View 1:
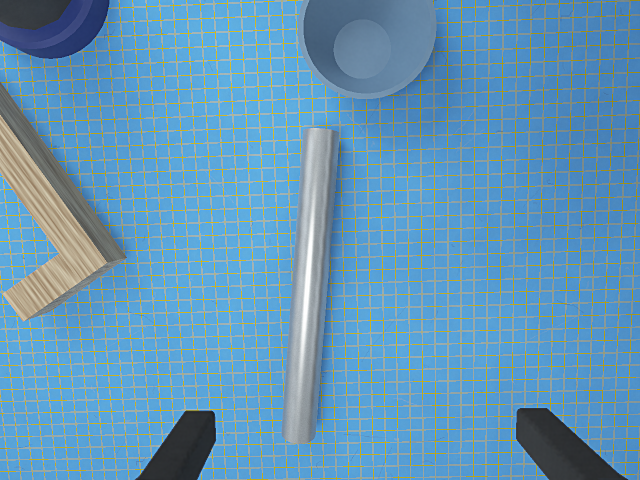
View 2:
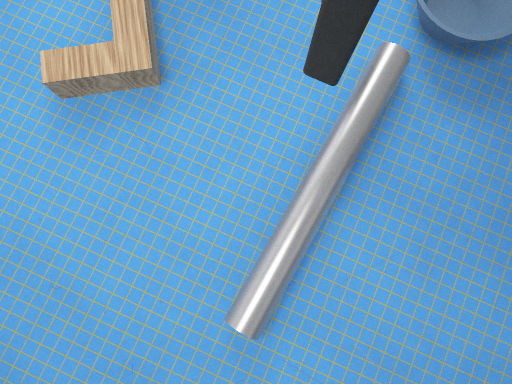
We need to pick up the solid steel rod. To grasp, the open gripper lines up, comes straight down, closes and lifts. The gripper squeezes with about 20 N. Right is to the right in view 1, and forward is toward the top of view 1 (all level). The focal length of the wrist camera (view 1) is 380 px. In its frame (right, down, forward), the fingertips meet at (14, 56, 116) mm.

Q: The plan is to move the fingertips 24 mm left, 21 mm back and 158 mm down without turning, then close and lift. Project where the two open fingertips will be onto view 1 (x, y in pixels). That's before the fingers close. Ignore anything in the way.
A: (248, 329) and (373, 327)

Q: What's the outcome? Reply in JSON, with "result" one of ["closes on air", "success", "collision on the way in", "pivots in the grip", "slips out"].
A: {"result": "pivots in the grip"}
